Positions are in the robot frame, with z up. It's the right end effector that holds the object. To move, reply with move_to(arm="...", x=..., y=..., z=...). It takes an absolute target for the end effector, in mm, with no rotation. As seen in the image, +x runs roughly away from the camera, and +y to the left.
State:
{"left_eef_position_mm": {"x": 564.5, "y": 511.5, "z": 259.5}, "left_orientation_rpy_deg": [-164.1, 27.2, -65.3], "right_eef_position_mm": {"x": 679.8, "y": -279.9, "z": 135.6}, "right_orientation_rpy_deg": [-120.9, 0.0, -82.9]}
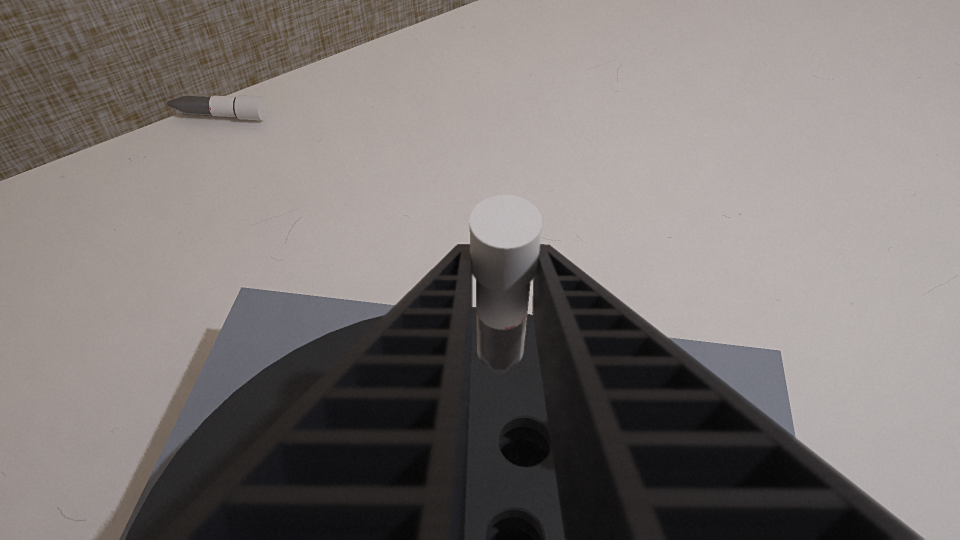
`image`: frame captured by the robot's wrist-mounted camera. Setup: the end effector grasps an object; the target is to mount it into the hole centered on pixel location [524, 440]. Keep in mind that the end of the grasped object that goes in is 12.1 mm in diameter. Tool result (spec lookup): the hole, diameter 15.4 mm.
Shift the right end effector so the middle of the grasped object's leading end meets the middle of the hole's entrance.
move_to(arm="right", x=672.5, y=-288.8, z=110.5)
